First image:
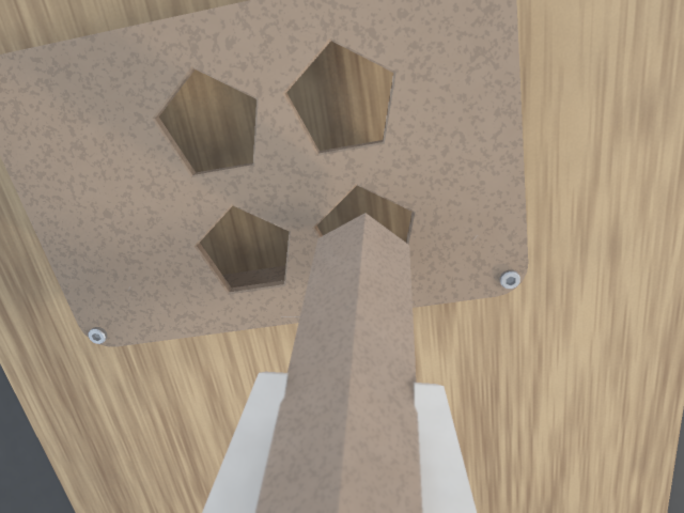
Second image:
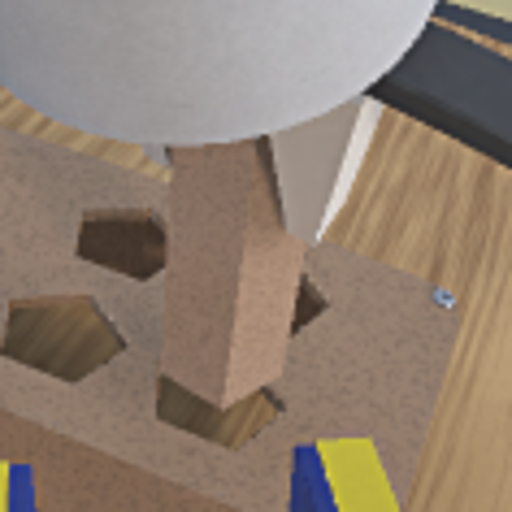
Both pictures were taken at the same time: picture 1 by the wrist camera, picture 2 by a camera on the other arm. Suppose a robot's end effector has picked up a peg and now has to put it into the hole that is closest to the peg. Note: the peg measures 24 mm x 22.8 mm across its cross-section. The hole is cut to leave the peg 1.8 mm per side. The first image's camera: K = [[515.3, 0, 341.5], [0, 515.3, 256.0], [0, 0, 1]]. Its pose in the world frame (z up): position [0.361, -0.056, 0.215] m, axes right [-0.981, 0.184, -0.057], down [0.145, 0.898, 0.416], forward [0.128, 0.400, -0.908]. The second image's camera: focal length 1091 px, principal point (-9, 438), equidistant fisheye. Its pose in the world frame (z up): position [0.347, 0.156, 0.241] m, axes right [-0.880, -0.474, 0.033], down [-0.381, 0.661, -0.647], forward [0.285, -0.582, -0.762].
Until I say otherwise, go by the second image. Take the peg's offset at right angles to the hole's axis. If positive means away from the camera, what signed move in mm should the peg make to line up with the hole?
+1 mm
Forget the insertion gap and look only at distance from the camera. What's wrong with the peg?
Too close to the camera.
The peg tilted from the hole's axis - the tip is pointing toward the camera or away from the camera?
away
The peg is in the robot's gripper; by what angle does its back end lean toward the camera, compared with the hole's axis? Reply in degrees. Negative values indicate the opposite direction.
8
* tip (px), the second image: (220, 358)
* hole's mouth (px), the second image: (215, 395)
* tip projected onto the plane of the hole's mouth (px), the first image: (363, 238)
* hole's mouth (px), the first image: (366, 235)
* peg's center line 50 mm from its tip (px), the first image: (349, 403)
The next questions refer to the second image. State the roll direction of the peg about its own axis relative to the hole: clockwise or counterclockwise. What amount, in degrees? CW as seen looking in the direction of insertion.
clockwise, 13°
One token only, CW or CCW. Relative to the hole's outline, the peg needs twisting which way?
CCW
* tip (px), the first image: (362, 254)
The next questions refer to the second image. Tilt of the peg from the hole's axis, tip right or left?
right
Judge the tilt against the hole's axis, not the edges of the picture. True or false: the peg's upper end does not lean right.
true
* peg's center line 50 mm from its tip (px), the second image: (242, 171)
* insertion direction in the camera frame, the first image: [0.06, -0.42, 0.91]
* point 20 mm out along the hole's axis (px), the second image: (234, 325)
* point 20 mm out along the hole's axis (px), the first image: (364, 265)
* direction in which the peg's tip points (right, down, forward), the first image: [0.08, -0.55, 0.83]
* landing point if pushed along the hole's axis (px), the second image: (210, 396)
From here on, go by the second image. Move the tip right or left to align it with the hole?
right
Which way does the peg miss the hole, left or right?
left
